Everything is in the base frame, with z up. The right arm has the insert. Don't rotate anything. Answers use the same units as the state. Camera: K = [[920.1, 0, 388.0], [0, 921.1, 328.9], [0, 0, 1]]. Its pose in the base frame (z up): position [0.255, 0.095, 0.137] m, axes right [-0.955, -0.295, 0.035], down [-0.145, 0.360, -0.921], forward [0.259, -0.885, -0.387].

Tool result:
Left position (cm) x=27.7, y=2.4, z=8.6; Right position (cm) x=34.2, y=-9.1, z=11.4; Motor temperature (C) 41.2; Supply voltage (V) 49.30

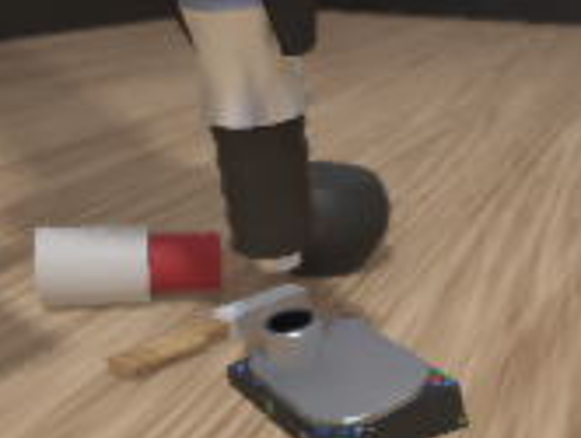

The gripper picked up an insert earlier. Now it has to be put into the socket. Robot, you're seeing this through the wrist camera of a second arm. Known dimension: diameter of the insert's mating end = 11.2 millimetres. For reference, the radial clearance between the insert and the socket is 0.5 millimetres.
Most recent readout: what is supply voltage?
49.30 V
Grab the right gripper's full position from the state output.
x=34.2, y=-9.1, z=11.4
